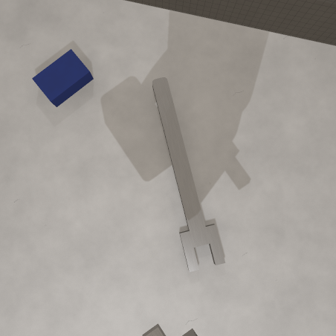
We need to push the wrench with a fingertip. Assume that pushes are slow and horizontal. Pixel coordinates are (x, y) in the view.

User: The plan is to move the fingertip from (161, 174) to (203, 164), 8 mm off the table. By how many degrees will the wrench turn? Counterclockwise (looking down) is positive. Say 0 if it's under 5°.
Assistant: -21
